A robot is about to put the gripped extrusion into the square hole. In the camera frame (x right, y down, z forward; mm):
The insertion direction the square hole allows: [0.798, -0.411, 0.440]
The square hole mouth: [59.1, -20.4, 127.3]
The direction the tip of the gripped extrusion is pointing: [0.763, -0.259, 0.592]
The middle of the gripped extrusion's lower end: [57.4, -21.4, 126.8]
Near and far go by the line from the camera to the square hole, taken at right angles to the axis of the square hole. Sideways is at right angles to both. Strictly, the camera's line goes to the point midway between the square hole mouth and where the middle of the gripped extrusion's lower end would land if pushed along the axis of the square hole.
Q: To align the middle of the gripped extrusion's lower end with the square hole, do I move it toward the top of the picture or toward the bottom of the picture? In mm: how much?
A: 1.6 mm down
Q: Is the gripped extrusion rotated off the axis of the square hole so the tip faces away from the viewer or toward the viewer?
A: Away
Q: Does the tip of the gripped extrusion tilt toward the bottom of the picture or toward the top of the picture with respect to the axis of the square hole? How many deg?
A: 6° down
